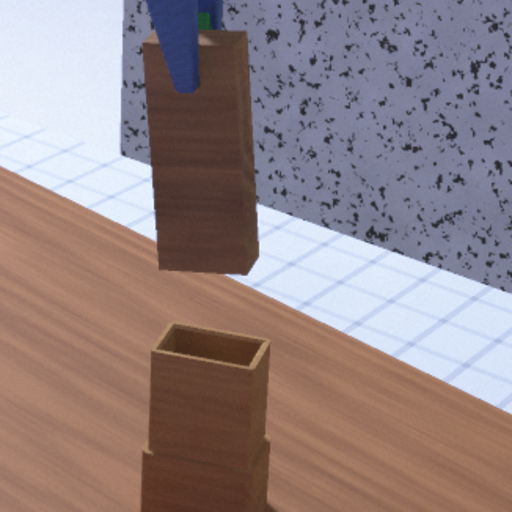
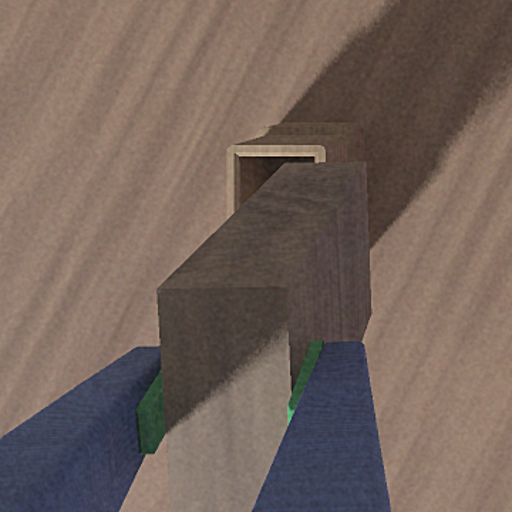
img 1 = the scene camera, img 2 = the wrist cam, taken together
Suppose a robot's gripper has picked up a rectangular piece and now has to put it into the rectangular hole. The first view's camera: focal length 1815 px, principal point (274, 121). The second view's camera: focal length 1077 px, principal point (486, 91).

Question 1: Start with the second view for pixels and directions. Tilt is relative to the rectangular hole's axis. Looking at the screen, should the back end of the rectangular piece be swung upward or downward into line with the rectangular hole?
upward

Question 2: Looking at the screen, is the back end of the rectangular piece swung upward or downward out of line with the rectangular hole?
downward

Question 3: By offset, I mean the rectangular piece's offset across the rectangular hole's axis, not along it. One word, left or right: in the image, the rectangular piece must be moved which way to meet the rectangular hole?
left

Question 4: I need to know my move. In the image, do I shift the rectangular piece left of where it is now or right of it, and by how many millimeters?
Left of it, 17.0 mm

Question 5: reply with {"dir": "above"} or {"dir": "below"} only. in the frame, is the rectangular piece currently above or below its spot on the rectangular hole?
{"dir": "above"}

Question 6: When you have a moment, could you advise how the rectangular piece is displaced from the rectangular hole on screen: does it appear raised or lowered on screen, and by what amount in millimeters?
Raised, 3.1 mm

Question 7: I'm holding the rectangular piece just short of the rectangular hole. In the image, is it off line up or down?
up
